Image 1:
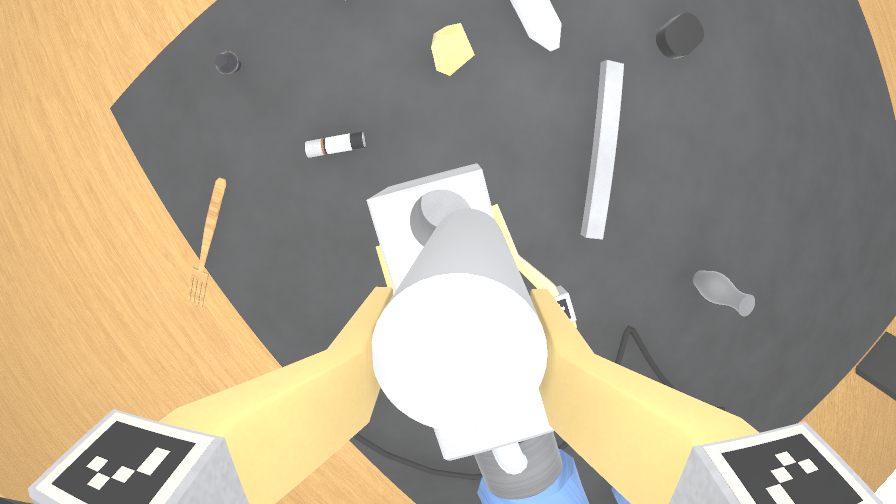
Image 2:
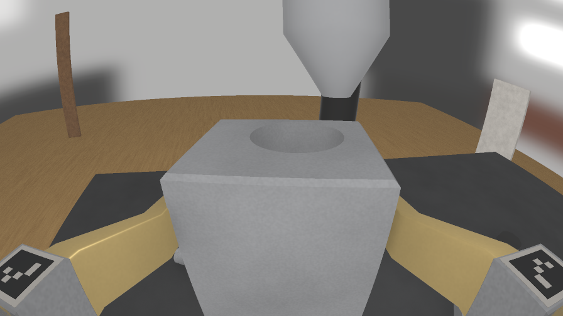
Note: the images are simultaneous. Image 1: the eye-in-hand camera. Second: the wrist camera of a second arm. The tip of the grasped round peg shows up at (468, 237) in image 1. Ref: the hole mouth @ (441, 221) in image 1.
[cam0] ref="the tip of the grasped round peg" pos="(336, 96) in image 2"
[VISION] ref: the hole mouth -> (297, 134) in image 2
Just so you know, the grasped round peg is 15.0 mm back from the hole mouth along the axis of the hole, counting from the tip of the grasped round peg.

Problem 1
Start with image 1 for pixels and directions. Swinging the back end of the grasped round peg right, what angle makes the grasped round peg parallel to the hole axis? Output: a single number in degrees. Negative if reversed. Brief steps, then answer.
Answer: Tip at (468, 237)
50 mm back along its center line: (466, 260)
If it were straight, that would be at (471, 268)
The difference has a component of 4.5 px left
At about 2.87 px/mm, that's 4.5 / 2.87 = 1.6 mm
Its back end leans asin(1.6 / 50) = 2° that way, so its tip points right
Answer: 2

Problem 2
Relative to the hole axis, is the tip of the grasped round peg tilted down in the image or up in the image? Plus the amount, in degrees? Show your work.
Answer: Tip at (468, 237)
50 mm back along its center line: (466, 260)
If it were straight, that would be at (471, 268)
The difference has a component of 7.9 px up in the image
At about 2.76 px/mm, that's 7.9 / 2.76 = 2.9 mm
Its back end leans asin(2.9 / 50) = 3° that way, so its tip points down in the image
Answer: Down, 3 degrees

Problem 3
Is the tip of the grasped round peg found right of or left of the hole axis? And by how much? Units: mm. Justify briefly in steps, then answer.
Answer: Tip at (468, 237), hole at (441, 221)
Gap along the axis ≈ 15.0 mm
Pushed straight in, it lands at (468, 230)
Its miss has a component of 26.8 px right
Scale that way ≈ 2.01 px/mm
Offset = 26.8 / 2.01 = 13.3 mm
Answer: Right, 13.3 mm

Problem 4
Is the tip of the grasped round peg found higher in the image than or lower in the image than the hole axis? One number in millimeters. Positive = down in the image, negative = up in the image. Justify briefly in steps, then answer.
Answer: Tip at (468, 237), hole at (441, 221)
Gap along the axis ≈ 15.0 mm
Pushed straight in, it lands at (468, 230)
Its miss has a component of 9.3 px down in the image
Scale that way ≈ 1.97 px/mm
Offset = 9.3 / 1.97 = 4.7 mm
Answer: 4.7
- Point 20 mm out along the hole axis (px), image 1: (439, 229)
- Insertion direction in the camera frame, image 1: [0.03, -0.25, 0.97]
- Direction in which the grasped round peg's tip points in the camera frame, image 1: [0.06, -0.20, 0.98]
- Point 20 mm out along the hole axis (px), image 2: (297, 75)
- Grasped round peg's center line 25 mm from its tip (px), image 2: (336, 11)
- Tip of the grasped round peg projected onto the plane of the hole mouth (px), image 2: (333, 143)

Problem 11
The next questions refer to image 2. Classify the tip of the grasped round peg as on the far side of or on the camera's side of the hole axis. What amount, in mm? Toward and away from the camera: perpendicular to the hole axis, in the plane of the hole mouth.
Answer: Camera's side, 7.5 mm
